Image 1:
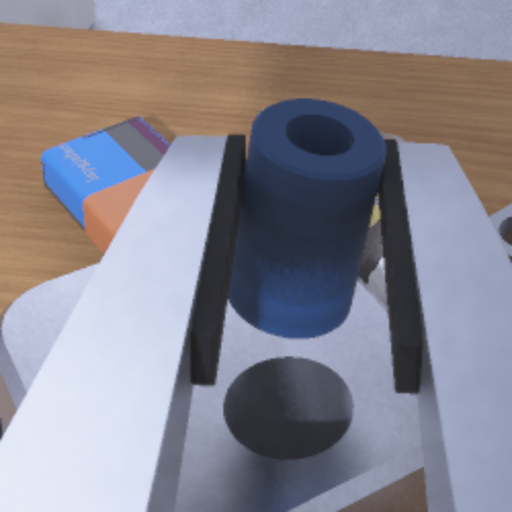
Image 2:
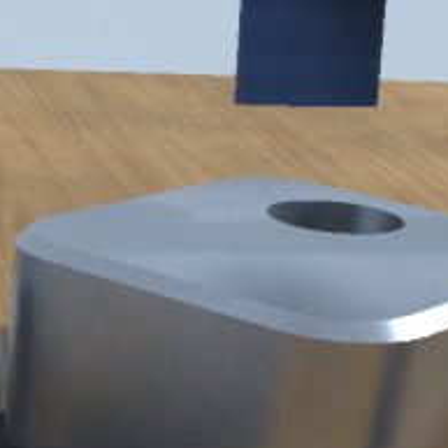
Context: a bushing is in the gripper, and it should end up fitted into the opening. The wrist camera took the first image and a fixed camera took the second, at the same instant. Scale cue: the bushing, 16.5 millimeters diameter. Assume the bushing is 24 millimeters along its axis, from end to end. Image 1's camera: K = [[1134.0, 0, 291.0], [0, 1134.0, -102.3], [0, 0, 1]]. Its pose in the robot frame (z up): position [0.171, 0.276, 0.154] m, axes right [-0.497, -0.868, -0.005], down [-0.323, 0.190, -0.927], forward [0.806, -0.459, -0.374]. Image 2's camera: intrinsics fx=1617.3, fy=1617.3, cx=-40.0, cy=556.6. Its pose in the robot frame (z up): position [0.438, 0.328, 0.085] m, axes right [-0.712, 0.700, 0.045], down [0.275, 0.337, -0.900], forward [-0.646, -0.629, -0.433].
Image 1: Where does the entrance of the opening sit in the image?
x=288, y=405
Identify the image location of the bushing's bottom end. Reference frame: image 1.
x=288, y=290
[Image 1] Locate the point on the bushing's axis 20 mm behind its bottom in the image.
x=314, y=162
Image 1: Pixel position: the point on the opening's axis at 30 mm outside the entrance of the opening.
x=287, y=212
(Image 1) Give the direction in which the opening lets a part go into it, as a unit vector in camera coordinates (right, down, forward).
[0.00, 0.93, 0.37]
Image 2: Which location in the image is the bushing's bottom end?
x=305, y=105
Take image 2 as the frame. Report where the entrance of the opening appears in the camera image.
x=334, y=216
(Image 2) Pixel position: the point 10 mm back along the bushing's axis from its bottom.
x=311, y=15
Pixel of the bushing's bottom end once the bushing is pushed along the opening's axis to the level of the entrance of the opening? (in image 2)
x=290, y=217
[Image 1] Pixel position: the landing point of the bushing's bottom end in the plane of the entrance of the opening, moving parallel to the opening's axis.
x=289, y=370
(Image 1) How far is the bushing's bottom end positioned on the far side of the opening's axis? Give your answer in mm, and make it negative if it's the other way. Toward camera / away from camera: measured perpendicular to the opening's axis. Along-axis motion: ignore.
6
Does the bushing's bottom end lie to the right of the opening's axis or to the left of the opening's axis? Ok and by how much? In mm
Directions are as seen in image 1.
0 mm
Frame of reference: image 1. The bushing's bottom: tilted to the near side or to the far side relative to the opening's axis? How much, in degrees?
Far side, 0.7°
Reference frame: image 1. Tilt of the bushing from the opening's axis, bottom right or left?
Left
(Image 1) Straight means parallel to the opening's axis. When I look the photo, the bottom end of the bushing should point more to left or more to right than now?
right
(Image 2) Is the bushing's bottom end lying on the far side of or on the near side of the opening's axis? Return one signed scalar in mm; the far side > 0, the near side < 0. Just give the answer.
-3
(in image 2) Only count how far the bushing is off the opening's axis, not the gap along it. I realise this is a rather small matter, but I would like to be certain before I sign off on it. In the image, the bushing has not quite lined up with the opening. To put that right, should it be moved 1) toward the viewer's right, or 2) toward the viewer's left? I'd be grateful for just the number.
1
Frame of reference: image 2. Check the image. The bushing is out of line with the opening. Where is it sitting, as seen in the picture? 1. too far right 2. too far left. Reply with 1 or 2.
2
